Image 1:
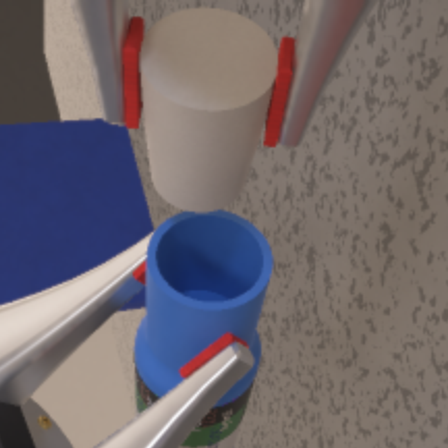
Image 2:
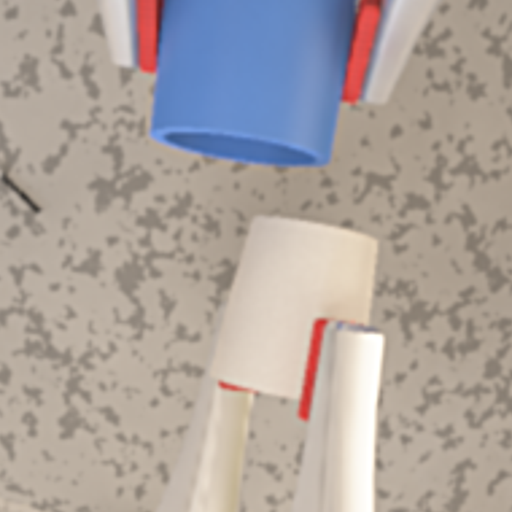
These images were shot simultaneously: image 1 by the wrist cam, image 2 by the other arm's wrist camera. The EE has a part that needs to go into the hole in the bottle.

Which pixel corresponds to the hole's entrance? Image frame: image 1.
(209, 257)

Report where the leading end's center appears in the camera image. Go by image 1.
(198, 173)

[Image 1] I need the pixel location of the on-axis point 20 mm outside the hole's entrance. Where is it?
(219, 183)

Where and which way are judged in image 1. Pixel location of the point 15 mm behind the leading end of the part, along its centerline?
(204, 112)

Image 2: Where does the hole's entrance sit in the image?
(240, 149)

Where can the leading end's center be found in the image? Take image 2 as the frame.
(315, 230)

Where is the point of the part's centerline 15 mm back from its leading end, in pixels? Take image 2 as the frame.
(295, 324)

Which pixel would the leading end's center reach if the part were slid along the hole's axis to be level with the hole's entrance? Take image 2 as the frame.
(326, 164)

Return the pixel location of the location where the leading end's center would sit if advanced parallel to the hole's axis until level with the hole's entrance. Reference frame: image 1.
(195, 209)

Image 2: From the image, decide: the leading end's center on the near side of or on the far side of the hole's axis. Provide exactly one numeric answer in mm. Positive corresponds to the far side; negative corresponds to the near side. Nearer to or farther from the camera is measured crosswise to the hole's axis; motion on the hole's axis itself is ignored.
2.6

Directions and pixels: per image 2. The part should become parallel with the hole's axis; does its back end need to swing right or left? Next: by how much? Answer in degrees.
3 degrees right

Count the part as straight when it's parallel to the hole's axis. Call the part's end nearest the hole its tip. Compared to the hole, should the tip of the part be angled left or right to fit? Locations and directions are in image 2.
Left.
